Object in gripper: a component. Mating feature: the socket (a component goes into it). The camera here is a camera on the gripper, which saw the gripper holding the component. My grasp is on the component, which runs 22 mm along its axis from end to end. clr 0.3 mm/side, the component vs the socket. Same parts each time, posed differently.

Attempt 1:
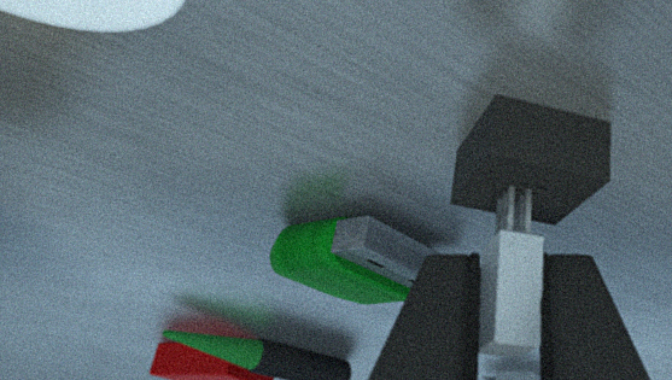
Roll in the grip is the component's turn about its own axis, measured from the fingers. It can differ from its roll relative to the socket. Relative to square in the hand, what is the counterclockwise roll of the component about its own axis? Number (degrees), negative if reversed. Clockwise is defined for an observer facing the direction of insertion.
-18

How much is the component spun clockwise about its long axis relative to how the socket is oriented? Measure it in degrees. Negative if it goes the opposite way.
-1

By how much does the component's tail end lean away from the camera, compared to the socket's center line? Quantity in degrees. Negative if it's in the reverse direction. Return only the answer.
+1
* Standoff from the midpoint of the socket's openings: 0 mm

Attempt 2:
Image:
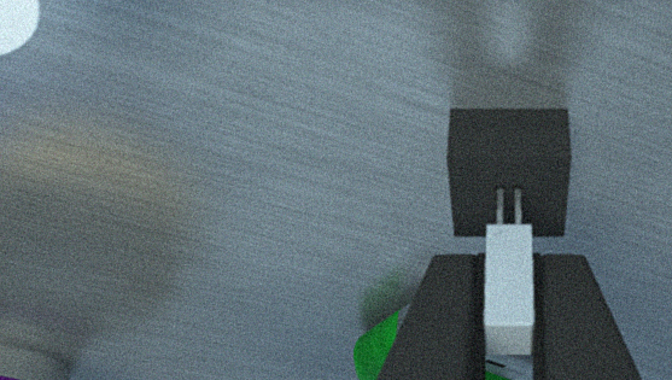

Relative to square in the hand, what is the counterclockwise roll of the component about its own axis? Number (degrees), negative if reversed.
0

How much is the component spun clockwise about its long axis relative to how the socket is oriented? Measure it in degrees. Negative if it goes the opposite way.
0

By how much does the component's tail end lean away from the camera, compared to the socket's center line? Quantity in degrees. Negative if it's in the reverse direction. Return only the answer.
0
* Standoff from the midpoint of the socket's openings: 0 mm

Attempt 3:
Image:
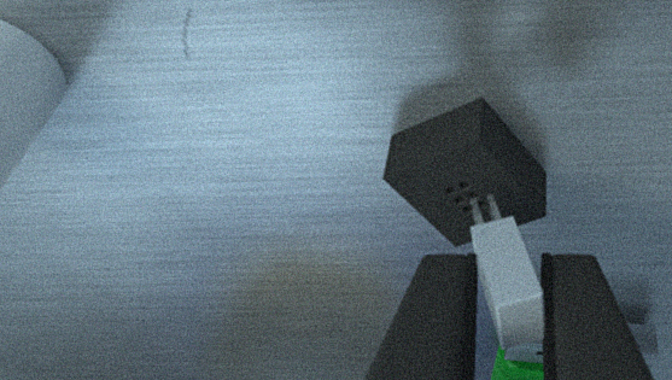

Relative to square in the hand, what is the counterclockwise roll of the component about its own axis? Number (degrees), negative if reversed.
+5

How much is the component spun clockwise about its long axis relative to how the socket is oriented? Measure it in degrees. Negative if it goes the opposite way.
+27

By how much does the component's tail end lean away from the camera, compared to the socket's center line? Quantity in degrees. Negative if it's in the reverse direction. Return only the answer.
-11
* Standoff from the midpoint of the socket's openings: 4 mm

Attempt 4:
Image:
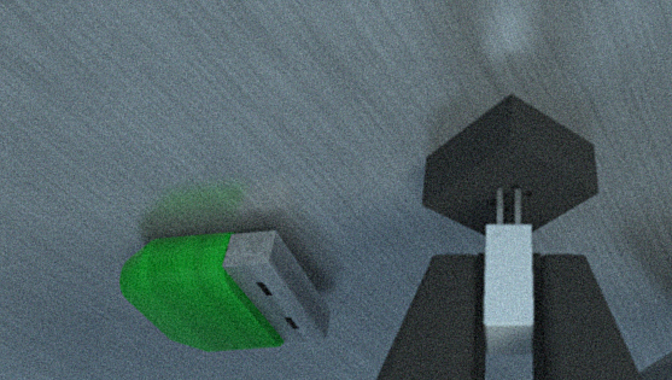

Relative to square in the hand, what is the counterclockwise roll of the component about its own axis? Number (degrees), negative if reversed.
0

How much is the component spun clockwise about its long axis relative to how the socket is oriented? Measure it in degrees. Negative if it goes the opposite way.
-43

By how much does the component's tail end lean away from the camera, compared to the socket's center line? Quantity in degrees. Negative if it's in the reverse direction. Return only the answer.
-1
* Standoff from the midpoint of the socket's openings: 0 mm

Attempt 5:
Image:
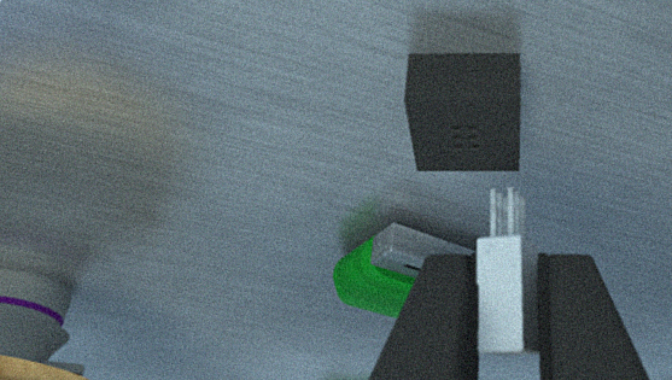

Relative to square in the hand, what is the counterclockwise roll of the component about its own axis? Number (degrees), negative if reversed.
+18

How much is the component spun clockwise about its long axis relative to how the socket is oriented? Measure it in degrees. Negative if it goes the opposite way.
-18

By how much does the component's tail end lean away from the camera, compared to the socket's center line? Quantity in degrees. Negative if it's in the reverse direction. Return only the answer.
+16
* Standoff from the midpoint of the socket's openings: 13 mm
